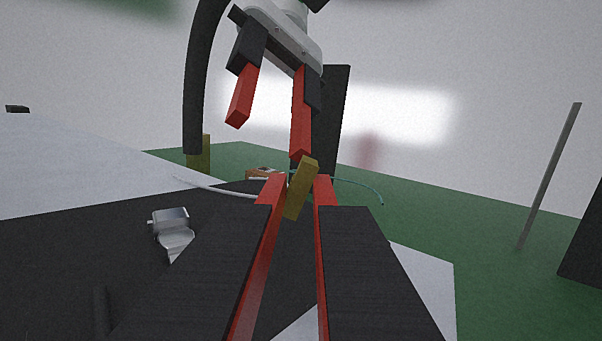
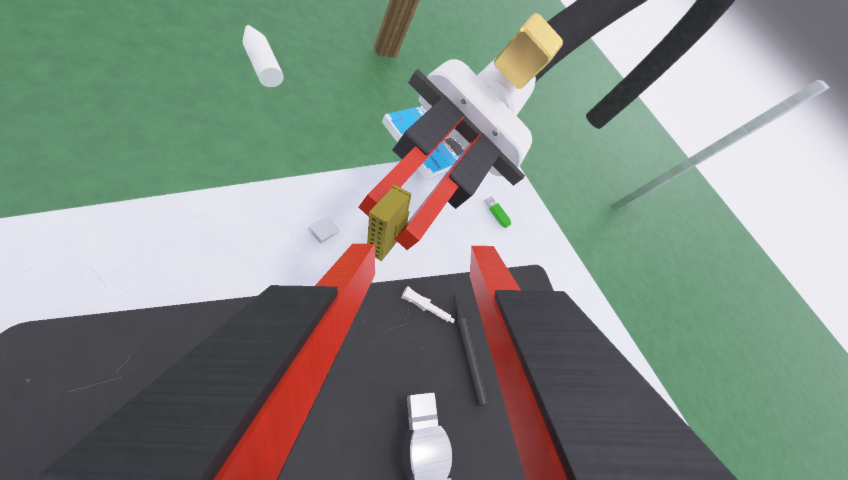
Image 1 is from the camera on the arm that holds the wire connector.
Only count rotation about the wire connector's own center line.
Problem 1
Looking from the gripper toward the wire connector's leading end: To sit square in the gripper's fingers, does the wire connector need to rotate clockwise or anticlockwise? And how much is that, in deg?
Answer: 22 degrees anticlockwise
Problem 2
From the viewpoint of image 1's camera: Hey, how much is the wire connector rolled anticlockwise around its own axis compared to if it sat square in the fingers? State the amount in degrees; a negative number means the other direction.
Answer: -22
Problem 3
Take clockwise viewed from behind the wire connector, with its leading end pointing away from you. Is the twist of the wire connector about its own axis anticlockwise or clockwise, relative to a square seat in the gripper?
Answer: Clockwise
